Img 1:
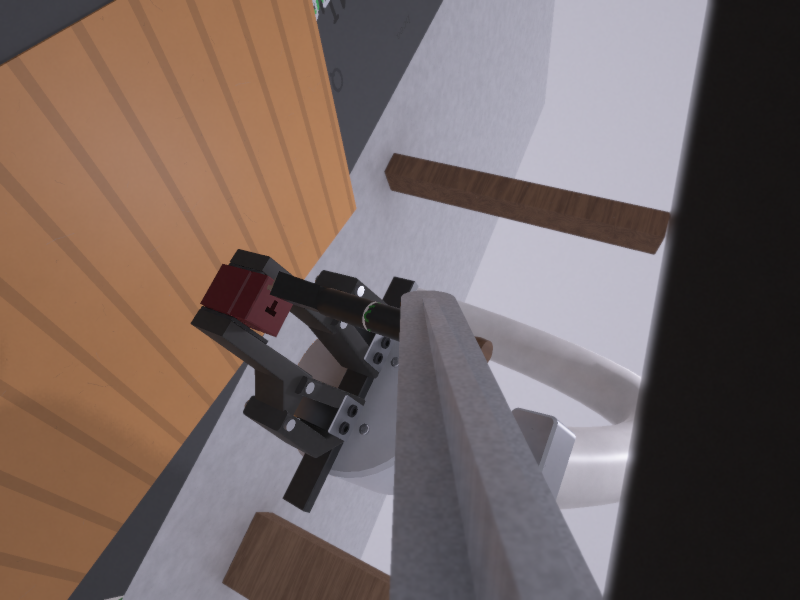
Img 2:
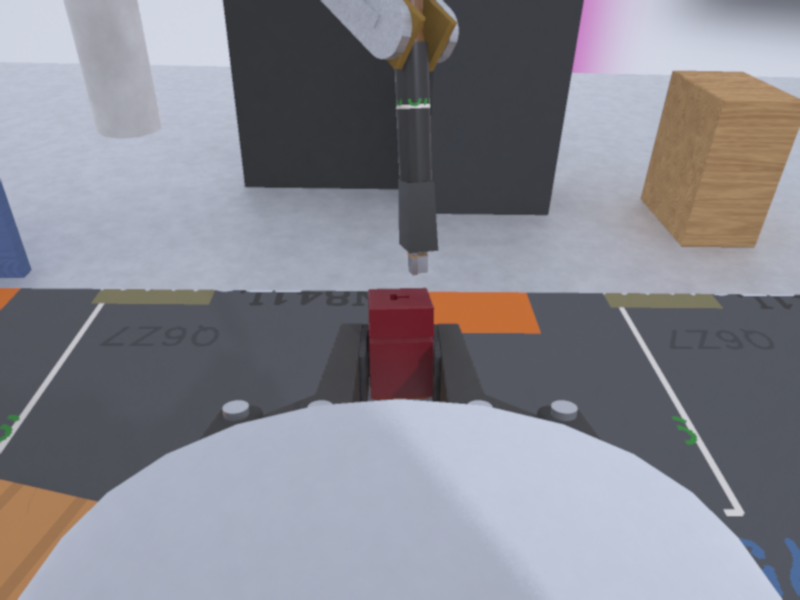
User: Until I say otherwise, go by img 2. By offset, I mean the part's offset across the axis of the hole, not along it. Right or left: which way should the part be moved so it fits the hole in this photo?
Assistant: left
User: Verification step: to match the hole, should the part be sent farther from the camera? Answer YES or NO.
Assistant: NO
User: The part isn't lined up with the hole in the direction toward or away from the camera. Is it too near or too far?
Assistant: Too far
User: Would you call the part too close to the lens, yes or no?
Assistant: No
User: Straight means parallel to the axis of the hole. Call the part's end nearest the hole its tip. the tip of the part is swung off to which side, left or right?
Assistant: right
